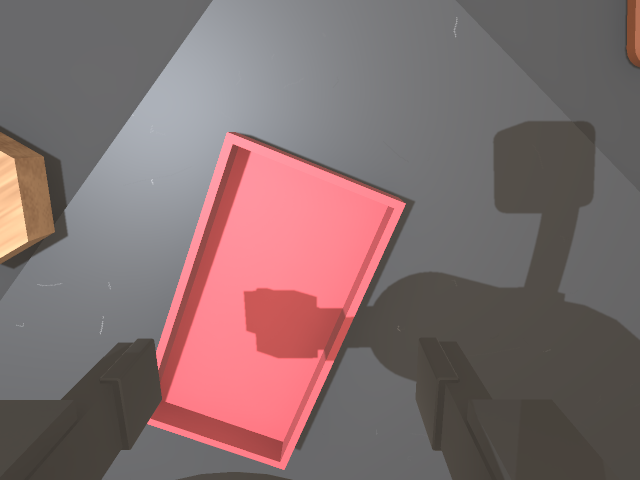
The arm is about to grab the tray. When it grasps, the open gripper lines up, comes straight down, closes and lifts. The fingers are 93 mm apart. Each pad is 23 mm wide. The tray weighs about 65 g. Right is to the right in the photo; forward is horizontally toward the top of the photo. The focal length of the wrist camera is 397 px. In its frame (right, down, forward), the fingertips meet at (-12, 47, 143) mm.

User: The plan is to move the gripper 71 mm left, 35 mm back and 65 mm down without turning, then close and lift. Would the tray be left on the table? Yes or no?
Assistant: No
